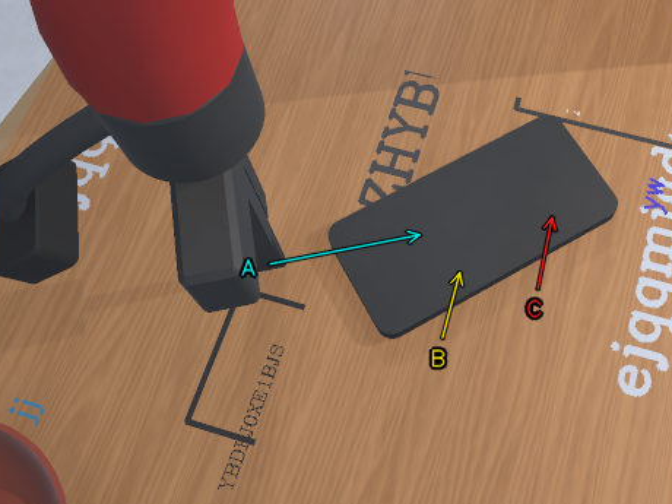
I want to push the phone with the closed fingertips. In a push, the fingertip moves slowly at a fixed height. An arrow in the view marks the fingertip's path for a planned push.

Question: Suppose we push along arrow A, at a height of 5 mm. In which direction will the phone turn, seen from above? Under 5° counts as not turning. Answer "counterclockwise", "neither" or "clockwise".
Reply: neither
